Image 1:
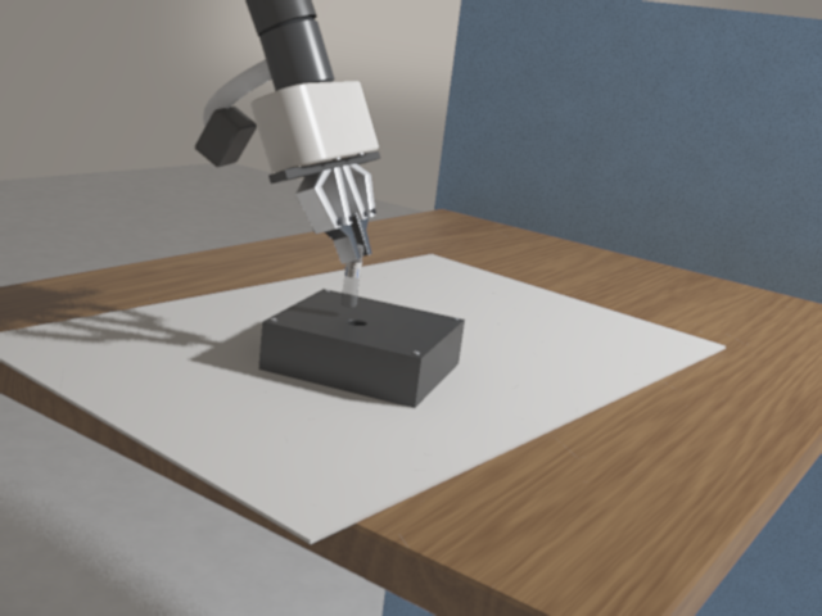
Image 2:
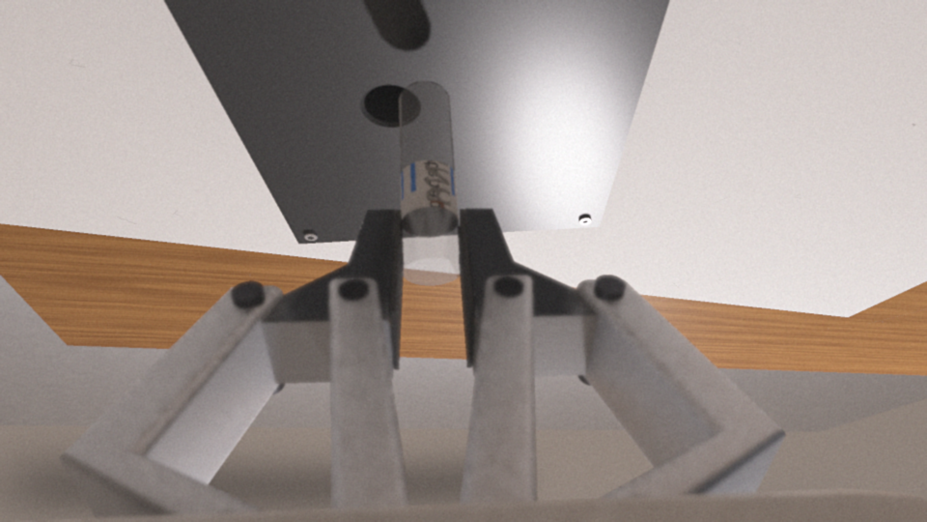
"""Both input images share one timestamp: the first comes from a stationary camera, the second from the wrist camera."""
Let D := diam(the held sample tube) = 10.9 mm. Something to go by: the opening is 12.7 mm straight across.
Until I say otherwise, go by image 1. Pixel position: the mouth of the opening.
(356, 322)
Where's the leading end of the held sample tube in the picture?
(348, 305)
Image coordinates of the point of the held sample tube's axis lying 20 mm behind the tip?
(351, 277)
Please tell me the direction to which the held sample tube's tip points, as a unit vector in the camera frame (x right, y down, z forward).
[-0.13, 0.95, 0.28]
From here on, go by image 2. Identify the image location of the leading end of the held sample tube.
(424, 97)
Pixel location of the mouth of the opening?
(390, 107)
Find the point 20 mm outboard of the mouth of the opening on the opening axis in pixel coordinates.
(389, 175)
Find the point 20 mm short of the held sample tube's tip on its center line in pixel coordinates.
(427, 172)
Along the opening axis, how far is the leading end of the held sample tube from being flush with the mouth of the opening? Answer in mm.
8 mm
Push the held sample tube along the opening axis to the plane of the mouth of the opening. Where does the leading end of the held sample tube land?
(423, 70)
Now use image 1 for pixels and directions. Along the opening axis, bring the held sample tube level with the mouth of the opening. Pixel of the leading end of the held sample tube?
(347, 316)
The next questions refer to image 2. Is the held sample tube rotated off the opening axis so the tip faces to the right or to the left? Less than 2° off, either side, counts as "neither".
neither
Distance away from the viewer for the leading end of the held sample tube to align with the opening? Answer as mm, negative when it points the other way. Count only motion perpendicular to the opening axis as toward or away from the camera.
+12
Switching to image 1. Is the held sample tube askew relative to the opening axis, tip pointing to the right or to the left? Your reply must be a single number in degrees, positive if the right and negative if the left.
-0.8
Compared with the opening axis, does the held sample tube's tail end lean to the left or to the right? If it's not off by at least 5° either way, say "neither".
neither
